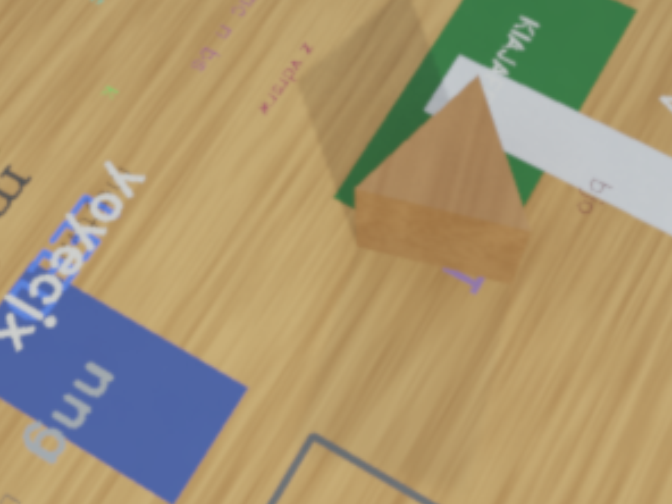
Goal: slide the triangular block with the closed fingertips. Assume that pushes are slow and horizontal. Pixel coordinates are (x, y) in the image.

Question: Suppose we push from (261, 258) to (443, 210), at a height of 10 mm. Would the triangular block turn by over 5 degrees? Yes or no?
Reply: No
